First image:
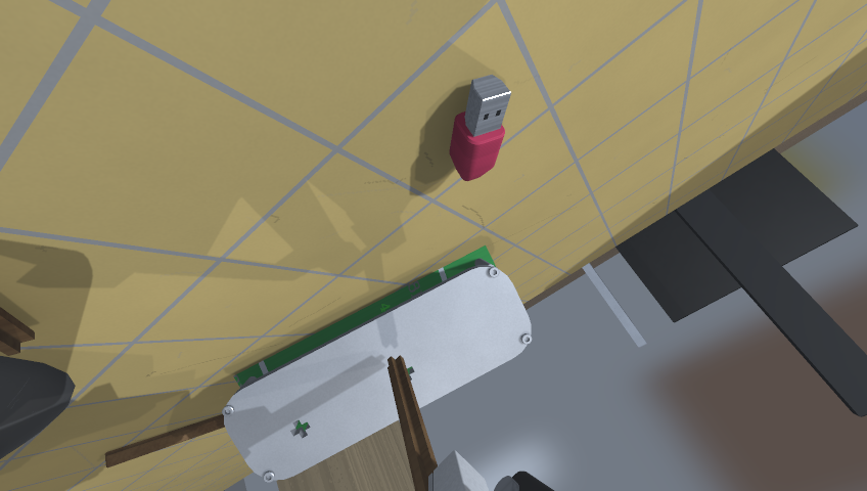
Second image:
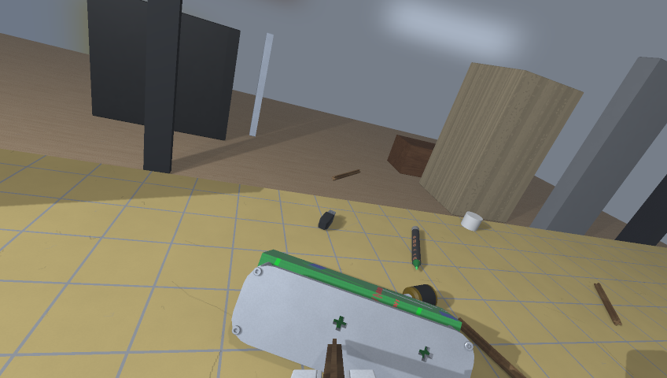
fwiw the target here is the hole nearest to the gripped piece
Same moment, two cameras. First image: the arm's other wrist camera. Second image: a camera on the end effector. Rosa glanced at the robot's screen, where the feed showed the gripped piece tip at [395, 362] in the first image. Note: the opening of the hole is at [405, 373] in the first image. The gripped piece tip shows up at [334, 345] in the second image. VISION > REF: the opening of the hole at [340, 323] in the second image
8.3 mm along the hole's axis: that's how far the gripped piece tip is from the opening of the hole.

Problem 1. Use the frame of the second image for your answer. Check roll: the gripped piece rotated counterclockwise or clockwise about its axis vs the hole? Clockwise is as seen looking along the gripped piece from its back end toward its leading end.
counterclockwise
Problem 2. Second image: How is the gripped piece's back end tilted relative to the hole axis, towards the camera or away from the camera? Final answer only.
towards
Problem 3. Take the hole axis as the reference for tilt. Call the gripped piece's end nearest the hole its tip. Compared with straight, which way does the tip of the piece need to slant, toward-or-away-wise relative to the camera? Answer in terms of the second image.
Toward the camera
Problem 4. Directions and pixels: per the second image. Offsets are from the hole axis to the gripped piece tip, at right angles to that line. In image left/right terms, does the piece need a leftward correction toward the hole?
No
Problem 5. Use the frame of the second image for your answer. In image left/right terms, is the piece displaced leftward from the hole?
Yes
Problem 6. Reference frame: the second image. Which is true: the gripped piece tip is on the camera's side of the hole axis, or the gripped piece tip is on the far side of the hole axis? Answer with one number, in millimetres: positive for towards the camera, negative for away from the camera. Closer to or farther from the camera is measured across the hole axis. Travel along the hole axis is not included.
-9.0
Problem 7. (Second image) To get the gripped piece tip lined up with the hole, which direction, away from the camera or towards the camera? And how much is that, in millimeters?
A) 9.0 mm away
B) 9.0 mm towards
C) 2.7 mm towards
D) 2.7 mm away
B
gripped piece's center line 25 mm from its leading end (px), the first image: [404, 397]
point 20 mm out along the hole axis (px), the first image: [406, 394]
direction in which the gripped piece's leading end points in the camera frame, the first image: [-0.23, -0.21, 0.95]
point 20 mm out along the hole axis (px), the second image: [340, 335]
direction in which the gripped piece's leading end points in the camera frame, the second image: [0.01, 0.31, 0.95]
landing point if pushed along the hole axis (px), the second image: [334, 340]
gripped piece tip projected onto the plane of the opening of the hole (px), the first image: [395, 354]
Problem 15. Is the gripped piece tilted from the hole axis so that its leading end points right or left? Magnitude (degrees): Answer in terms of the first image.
7° left
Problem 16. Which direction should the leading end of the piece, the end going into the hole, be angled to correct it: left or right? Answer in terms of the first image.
right
